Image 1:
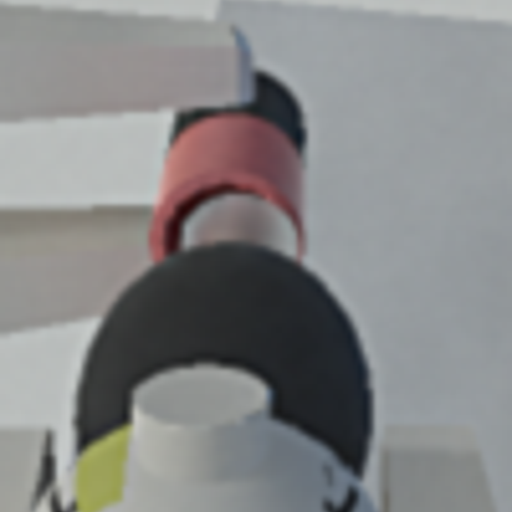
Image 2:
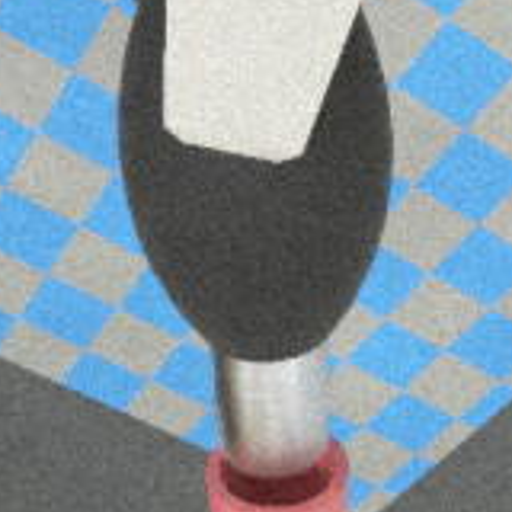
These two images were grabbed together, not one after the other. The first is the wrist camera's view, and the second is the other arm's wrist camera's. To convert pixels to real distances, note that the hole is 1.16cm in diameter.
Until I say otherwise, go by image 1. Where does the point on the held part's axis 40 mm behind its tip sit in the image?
[220, 456]
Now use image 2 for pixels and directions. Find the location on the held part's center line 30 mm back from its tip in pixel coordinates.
[259, 180]
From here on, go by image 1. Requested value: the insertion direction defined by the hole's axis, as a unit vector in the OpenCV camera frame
[-0.02, -0.34, 0.94]
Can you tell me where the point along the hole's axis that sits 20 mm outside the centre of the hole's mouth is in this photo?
[216, 333]
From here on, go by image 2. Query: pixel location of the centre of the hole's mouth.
[277, 466]
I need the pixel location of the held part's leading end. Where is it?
[274, 443]
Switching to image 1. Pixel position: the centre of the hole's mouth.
[226, 243]
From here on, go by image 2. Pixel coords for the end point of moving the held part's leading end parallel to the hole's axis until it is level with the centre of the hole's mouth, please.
[275, 457]
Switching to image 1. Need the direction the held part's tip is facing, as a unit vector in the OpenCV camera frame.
[-0.02, -0.34, 0.94]
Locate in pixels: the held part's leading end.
[239, 248]
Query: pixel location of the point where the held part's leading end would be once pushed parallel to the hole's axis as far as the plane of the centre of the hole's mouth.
[240, 240]
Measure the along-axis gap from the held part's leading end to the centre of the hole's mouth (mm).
2.0 mm
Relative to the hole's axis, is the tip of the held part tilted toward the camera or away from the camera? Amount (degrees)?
0 degrees
